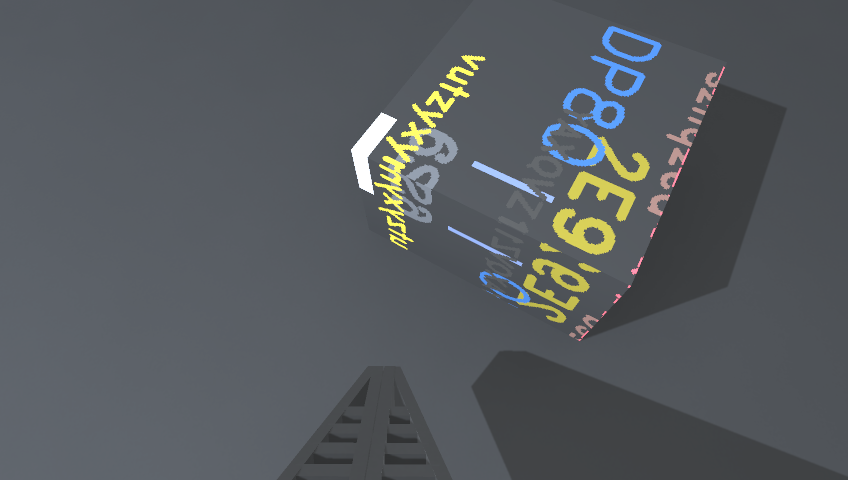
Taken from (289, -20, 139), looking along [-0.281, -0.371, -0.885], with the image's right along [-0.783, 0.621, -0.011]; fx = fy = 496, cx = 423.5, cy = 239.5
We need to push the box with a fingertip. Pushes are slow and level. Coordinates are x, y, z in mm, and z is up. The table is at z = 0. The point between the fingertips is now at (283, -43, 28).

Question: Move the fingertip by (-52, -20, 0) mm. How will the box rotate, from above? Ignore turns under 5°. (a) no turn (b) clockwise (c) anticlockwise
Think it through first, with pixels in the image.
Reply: The push goes from (384, 385) to (497, 199).
In the image, it goes mostly up.
The center of mass is at (533, 152). Projected to the push's height, it's at (538, 135).
The push's line passes through the center of mass.
Pushing up, through the center of mass, slides it with almost no turn.
Answer: a

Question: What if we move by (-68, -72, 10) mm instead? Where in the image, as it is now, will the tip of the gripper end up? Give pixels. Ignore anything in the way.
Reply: (422, 37)

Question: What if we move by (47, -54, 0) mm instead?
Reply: (85, 327)

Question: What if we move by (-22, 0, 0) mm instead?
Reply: (463, 325)

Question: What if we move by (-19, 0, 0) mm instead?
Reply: (450, 333)

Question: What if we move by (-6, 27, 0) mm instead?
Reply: (484, 472)
